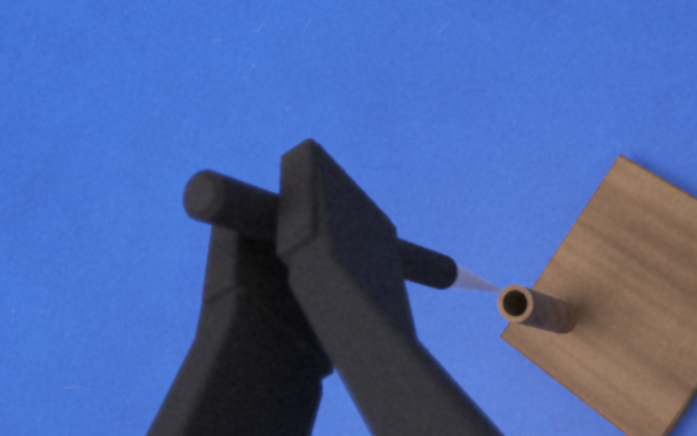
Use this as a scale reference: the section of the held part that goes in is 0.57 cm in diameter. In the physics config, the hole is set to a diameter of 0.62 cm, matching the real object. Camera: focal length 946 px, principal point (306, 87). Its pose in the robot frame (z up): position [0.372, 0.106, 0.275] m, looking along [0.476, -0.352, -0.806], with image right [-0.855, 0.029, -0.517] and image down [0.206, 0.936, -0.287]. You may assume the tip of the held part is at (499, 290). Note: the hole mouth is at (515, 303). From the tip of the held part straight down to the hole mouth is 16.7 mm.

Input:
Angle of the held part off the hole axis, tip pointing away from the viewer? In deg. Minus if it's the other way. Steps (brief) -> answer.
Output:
If it were straight, the held part would be seen about 21° from end-on
It's seen about 21° from end-on
Its tail end leans 21 - 21 = 0°
=> 0
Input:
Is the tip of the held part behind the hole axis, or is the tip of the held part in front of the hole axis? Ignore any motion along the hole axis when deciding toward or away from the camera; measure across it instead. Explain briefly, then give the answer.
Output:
Tip at (499, 290), hole at (515, 303)
Gap along the axis ≈ 16.7 mm
Pushed straight in, it lands at (525, 299)
Its miss has a component of 8.6 px toward the viewer
Scale that way ≈ 4.16 px/mm
Offset = 8.6 / 4.16 = 2.1 mm
=> in front
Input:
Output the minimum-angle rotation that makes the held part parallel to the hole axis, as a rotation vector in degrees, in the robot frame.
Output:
[0, 0, 0]
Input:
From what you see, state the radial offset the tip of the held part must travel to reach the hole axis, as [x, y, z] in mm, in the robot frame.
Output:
[2.5, 0.7, 0.0]
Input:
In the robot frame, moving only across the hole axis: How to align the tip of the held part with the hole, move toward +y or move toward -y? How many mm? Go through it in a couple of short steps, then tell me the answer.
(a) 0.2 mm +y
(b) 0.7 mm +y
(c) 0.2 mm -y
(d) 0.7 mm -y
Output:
Move toward the bottom of the picture ≈ 1.6 mm, along [0.38, 0.93, 0.00]
Move away from the viewer ≈ 2.1 mm, along [0.93, -0.38, 0.00]
y: 1.6 × 0.93 + 2.1 × -0.38 = 0.7 mm
=> b
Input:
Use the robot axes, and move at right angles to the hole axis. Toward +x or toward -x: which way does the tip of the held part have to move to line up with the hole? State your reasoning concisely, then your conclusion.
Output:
Move toward the bottom of the picture ≈ 1.6 mm, along [0.38, 0.93, 0.00]
Move away from the viewer ≈ 2.1 mm, along [0.93, -0.38, 0.00]
x: 1.6 × 0.38 + 2.1 × 0.93 = 2.6 mm
=> +x
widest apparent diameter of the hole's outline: 27 px
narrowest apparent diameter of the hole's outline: 25 px
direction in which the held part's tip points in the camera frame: [0.52, 0.29, 0.81]
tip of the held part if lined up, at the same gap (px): (489, 295)
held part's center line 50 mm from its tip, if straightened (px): (400, 258)
